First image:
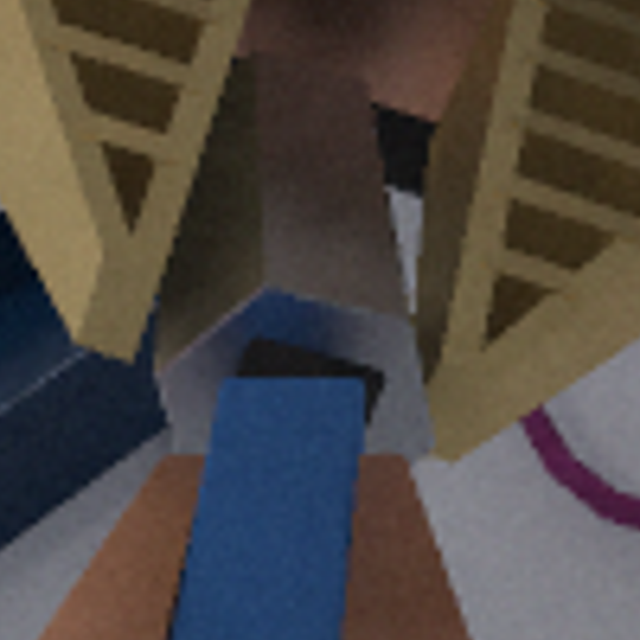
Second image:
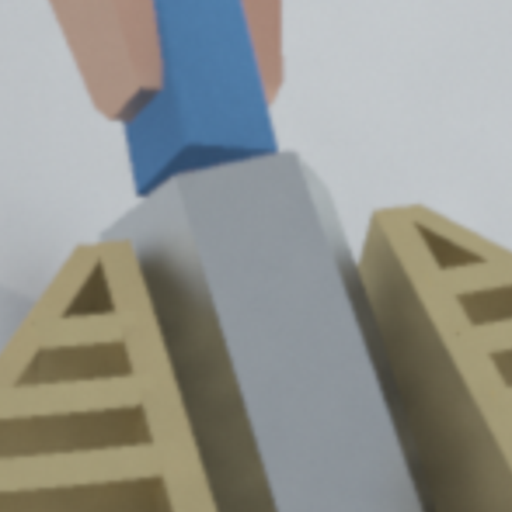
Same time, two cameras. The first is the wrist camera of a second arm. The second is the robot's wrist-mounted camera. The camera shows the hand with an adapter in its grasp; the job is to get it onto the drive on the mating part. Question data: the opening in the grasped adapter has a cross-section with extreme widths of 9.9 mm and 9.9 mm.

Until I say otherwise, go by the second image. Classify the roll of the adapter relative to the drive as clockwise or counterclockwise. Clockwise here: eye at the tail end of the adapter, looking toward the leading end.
Counterclockwise
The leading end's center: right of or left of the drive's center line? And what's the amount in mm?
0 mm
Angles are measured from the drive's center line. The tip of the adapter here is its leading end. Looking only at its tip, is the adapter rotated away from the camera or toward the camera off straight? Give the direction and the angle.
Toward the camera, 3°
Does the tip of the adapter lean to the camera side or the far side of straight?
It leans to the camera side, by 3°.
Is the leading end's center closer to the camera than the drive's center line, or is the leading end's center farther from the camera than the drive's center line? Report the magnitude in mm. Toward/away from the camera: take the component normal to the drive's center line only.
0 mm
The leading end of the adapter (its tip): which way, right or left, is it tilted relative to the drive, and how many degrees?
Left, 6°
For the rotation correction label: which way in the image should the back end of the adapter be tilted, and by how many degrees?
Left, 6°
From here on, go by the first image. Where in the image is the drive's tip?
(294, 438)
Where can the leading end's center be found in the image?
(297, 413)
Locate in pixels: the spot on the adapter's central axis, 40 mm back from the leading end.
(279, 172)
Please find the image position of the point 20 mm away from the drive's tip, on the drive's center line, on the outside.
(311, 303)
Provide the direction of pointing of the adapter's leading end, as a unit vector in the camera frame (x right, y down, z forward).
[0.13, 0.53, -0.84]
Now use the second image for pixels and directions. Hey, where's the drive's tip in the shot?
(207, 174)
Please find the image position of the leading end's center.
(214, 208)
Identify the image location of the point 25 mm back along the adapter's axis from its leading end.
(300, 478)
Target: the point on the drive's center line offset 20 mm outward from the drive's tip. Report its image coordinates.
(250, 387)
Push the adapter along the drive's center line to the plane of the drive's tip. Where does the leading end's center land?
(207, 174)
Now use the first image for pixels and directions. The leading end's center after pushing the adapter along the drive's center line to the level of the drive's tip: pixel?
(294, 438)
